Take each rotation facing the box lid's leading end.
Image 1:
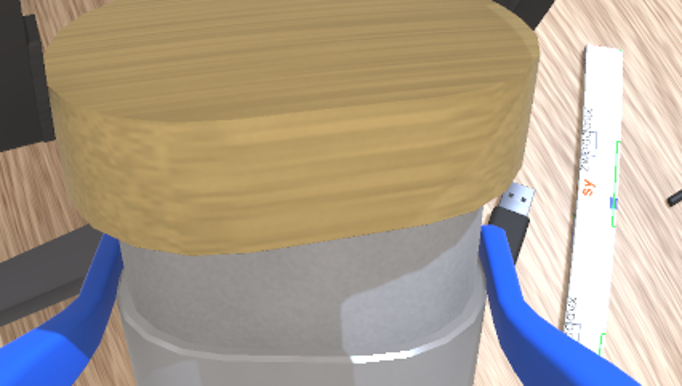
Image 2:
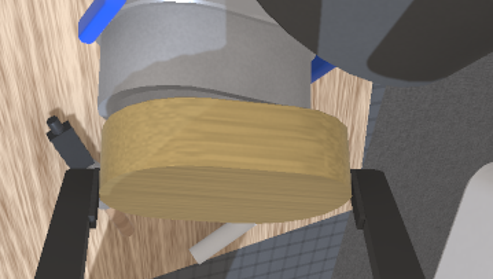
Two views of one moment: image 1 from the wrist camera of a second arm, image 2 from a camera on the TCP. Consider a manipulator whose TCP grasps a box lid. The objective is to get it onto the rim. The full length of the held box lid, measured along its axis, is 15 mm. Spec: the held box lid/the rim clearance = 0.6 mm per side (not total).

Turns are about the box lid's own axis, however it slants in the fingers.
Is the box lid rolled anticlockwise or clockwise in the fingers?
anticlockwise
